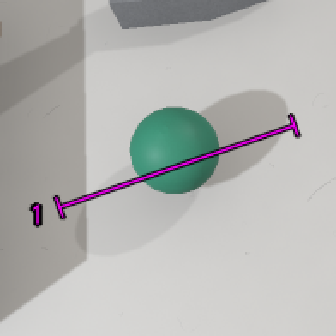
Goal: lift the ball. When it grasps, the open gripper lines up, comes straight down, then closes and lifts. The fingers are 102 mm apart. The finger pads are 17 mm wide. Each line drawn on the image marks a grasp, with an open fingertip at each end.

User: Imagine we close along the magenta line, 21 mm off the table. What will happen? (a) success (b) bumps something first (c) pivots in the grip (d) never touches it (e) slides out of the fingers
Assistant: a
